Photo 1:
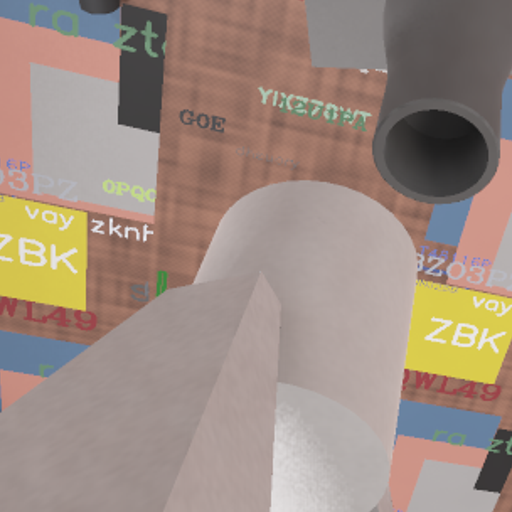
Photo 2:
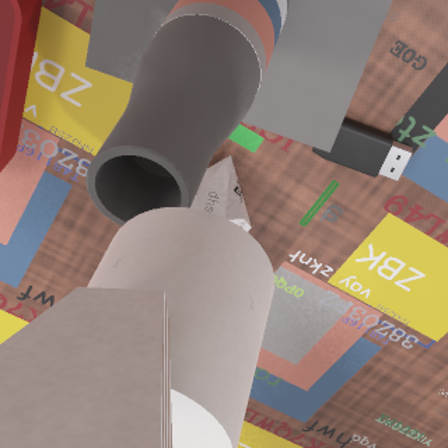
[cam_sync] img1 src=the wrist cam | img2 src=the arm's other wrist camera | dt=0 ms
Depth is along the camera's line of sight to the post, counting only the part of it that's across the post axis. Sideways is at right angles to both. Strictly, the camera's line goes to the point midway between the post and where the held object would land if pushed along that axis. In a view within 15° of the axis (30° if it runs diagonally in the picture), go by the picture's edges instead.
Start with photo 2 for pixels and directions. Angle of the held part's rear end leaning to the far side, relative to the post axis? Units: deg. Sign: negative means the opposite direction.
0
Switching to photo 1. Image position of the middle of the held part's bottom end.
(317, 259)
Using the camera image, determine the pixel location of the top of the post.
(436, 154)
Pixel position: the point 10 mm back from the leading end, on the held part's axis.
(298, 329)
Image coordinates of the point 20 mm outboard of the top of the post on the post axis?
(421, 268)
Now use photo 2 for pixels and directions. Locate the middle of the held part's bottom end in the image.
(192, 272)
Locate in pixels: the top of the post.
(138, 192)
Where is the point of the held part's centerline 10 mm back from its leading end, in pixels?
(170, 331)
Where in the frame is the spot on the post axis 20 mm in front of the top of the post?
(86, 288)
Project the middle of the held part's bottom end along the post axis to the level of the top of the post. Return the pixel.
(219, 200)
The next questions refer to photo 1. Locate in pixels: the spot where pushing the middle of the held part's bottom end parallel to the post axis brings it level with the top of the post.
(341, 173)
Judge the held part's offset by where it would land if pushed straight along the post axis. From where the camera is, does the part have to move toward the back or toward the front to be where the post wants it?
front
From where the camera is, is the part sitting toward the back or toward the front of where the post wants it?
back
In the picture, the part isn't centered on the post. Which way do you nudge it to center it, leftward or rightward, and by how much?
Rightward, 10.0 mm
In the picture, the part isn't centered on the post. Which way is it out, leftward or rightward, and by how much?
Leftward, 10.0 mm
